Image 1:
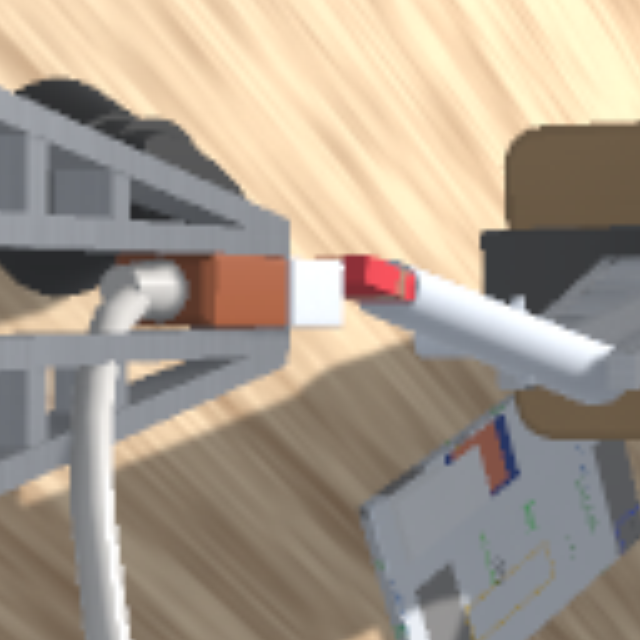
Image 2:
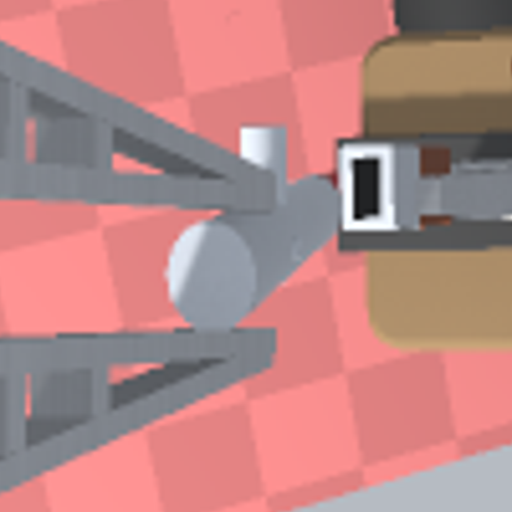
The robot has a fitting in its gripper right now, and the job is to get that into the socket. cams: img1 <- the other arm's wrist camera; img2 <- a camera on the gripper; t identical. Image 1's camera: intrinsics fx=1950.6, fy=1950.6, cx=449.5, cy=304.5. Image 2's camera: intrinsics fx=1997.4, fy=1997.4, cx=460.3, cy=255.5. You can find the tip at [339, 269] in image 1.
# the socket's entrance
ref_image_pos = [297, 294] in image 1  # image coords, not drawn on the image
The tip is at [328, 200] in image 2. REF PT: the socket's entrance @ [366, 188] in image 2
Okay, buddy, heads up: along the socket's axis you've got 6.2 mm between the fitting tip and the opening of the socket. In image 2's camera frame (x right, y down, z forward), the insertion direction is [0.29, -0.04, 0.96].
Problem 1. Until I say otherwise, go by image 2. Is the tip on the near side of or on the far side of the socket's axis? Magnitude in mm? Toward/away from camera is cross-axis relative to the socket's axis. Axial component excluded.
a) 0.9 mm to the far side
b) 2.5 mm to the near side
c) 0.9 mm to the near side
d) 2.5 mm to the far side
d

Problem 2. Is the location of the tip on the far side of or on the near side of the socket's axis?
Far side

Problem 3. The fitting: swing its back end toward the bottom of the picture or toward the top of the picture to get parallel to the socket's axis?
Up

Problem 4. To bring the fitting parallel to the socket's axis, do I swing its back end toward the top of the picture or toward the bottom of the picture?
Up

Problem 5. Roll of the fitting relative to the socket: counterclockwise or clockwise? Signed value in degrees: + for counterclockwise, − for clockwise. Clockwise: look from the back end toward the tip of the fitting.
-1

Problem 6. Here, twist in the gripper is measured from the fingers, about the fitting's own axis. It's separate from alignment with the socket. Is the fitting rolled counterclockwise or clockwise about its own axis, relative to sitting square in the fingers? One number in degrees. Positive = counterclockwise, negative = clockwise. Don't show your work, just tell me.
1

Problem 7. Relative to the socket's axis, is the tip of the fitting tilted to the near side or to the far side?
Far side

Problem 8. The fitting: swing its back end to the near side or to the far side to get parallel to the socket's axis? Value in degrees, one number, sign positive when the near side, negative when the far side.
-11
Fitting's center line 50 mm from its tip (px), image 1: [561, 360]
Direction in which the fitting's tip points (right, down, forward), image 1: [-0.48, -0.20, -0.85]
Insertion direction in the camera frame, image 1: [-0.40, -0.01, -0.92]
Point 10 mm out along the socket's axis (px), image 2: [336, 189]
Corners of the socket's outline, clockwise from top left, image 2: [351, 157], [380, 156], [382, 218], [353, 219]
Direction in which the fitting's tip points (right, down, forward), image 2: [0.10, -0.13, 0.99]
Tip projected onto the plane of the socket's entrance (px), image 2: [347, 199]
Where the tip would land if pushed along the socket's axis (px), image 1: [309, 268]
